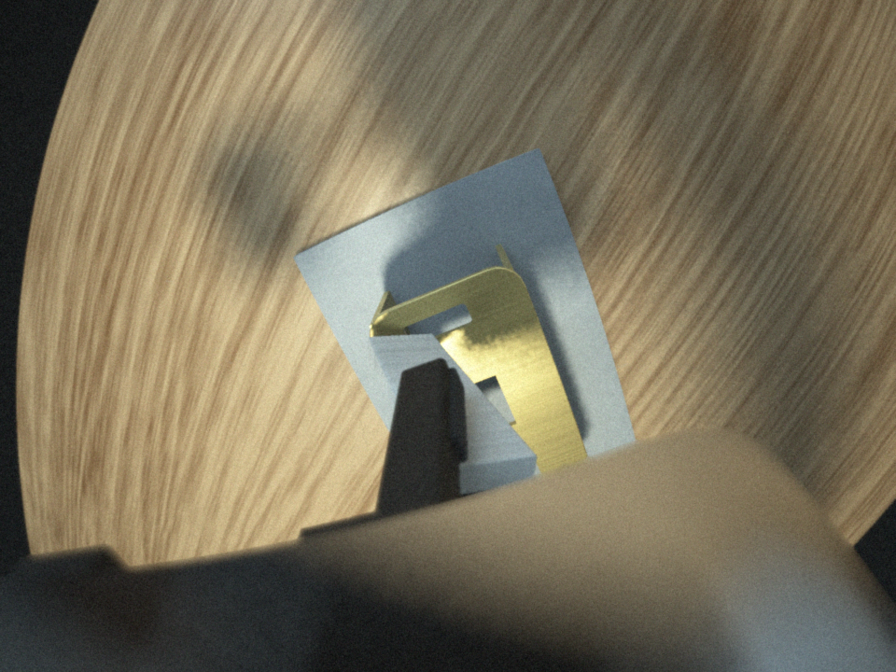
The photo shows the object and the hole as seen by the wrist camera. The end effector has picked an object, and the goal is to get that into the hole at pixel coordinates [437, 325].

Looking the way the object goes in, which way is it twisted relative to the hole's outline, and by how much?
Clockwise, 27°
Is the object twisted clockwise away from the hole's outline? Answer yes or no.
Yes
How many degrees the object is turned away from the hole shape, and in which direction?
27° clockwise
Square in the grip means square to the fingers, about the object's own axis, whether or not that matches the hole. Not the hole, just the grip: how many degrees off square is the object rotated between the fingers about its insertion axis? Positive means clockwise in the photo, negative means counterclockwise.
24°
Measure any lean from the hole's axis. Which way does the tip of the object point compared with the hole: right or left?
Left
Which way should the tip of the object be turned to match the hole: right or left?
Right
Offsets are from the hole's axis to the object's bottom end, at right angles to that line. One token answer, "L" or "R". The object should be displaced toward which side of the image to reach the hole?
R
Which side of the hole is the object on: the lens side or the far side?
the far side
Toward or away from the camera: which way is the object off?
Away from the camera
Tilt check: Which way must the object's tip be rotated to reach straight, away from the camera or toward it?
The tip must be rotated 6° toward the camera.
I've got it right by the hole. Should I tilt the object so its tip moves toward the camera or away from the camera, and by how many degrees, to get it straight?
Tip toward the camera, 6°
